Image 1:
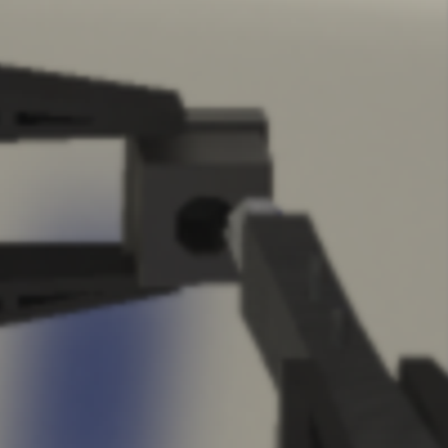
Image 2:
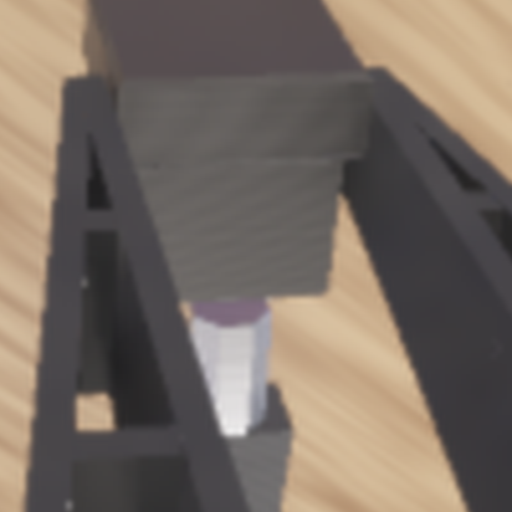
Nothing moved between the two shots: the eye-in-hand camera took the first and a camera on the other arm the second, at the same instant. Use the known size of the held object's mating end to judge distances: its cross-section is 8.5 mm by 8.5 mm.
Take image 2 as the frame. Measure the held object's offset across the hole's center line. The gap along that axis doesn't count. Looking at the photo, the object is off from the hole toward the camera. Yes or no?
No
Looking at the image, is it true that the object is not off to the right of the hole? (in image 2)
No
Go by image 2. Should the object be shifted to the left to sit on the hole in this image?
Yes
